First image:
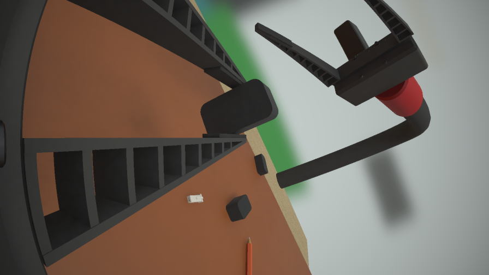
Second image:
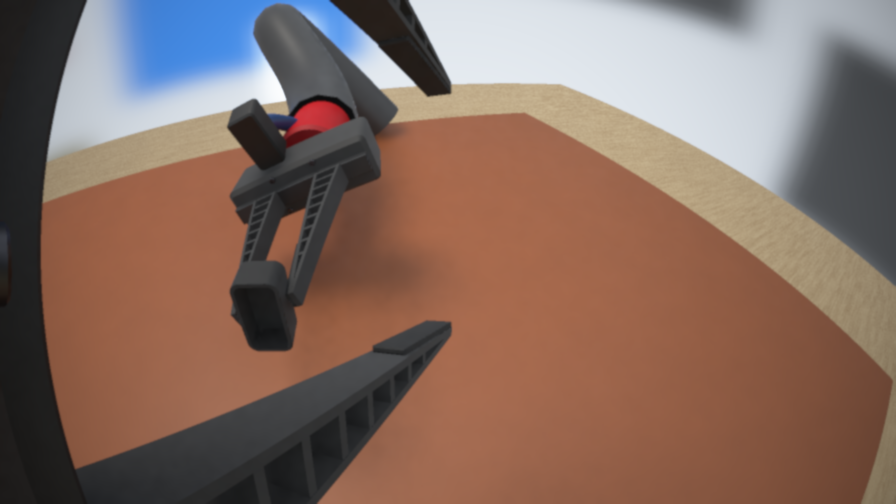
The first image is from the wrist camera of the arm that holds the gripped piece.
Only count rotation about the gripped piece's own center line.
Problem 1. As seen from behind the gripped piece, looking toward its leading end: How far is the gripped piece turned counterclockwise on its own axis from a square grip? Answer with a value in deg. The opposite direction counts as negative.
21
